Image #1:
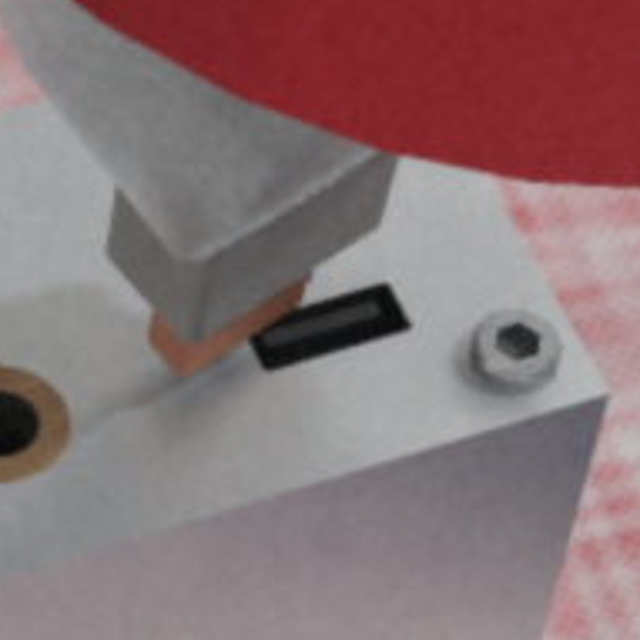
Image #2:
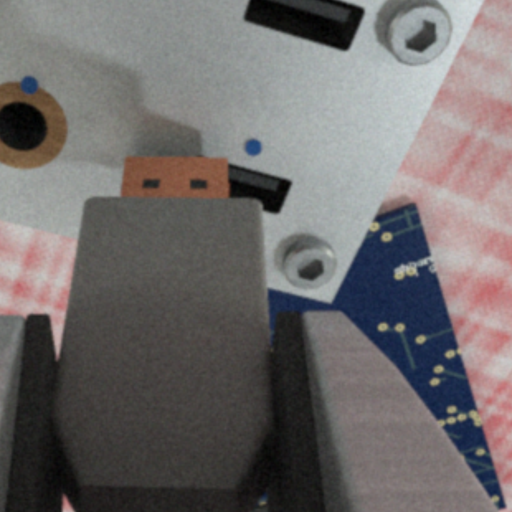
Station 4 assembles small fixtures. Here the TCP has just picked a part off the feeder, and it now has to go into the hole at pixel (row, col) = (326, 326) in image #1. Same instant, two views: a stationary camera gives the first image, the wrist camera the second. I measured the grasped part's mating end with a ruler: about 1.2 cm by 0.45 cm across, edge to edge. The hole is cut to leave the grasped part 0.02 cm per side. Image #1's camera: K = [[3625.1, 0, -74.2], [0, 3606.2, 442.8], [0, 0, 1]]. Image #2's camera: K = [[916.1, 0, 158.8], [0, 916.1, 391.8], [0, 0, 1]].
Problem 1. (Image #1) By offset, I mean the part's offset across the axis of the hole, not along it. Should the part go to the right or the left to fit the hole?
It should go to the right.
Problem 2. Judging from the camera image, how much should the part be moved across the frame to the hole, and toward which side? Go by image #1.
7.8 mm toward the right
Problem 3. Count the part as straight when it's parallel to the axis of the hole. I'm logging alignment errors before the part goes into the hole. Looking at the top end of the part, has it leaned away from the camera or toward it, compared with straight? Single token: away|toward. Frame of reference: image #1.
toward
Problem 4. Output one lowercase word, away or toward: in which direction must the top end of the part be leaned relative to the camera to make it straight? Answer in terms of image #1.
away
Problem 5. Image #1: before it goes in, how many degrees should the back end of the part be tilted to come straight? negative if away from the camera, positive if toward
-6°
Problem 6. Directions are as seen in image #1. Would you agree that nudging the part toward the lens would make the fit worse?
Yes
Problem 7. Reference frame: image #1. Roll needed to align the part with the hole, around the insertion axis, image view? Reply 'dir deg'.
cw 17
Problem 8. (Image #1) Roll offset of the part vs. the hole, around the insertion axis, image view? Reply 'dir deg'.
ccw 17
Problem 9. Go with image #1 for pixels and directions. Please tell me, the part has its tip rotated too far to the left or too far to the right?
Too far to the left.
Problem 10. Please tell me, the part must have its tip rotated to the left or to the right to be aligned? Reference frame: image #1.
To the right.
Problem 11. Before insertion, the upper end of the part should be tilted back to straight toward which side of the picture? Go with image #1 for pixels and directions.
Left
